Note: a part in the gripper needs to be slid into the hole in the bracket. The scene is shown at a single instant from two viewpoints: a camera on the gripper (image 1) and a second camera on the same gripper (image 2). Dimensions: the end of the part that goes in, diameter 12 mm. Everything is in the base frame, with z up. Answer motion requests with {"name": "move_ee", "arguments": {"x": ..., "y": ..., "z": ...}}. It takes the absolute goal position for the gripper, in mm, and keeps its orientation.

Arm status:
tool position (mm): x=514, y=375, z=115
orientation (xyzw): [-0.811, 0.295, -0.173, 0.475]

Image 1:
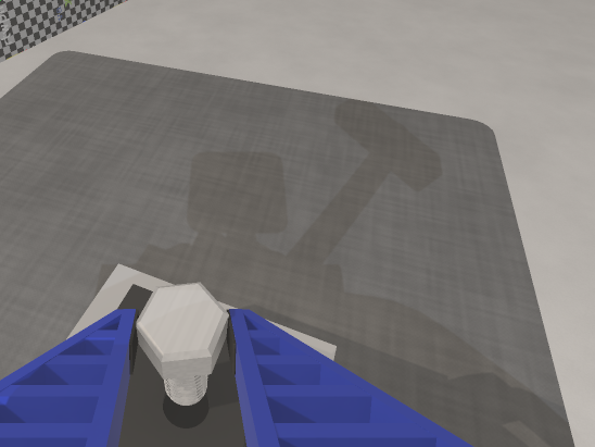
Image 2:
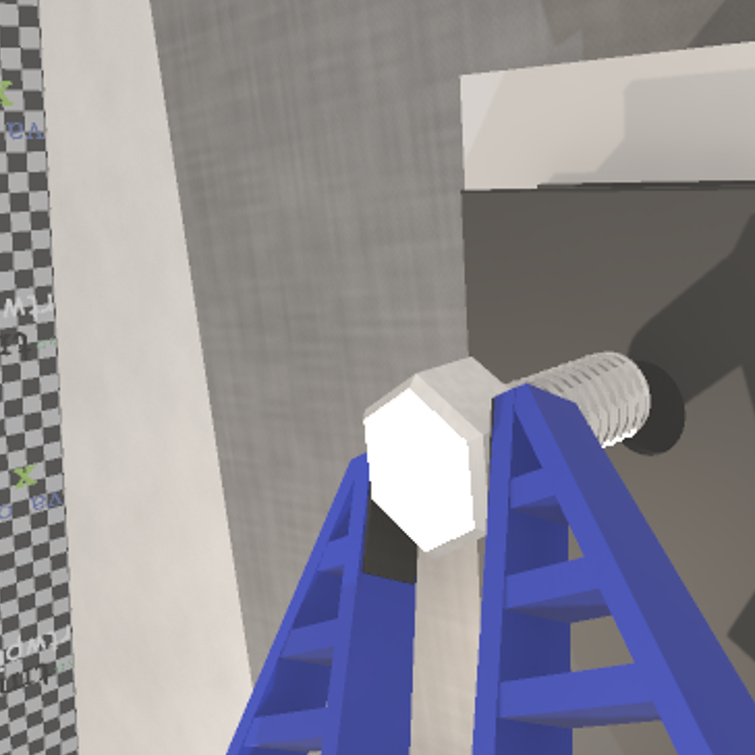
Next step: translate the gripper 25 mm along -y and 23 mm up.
{"name": "move_ee", "arguments": {"x": 514, "y": 350, "z": 138}}
